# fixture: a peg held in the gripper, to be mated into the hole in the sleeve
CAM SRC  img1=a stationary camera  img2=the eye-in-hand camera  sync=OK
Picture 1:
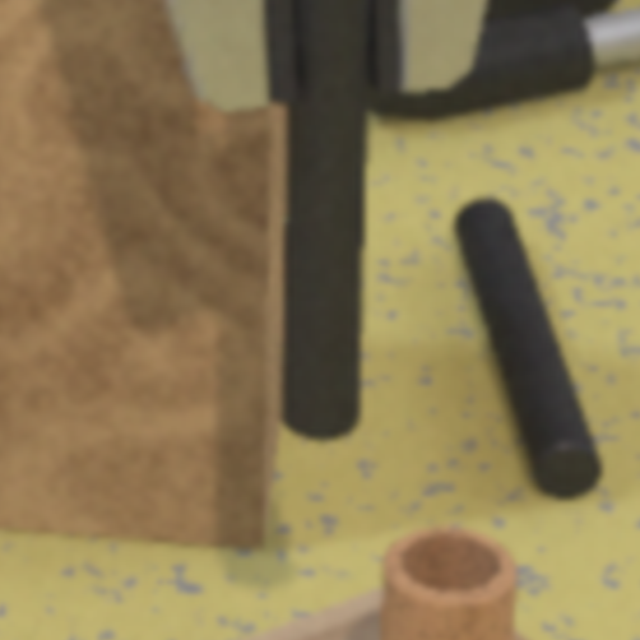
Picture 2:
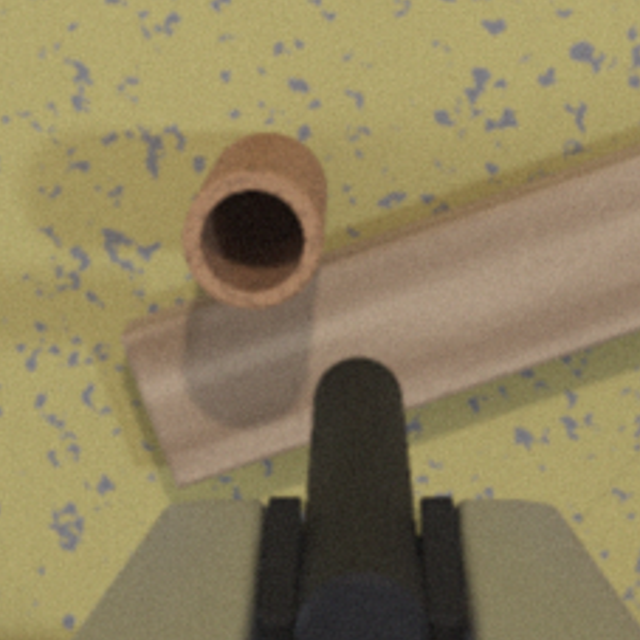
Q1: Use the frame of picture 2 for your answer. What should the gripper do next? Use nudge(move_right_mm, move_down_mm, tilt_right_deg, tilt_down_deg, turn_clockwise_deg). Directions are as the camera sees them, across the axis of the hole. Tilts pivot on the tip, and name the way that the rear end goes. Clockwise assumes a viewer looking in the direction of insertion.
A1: nudge(-9.1, -11.8, 0, 0, 0)
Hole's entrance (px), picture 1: [450, 562]
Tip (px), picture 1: [320, 422]
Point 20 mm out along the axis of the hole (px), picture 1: [457, 378]
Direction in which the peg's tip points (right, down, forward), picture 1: [0.03, 0.92, 0.39]
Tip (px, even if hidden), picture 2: [358, 399]
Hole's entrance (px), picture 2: [252, 241]
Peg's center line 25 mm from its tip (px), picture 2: [359, 489]
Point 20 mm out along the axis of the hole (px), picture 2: [239, 285]
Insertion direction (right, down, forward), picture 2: [-0.01, -0.15, 0.99]
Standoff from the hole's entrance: 9 mm
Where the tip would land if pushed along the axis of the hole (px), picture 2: [357, 373]
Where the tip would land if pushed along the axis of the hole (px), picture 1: [318, 503]
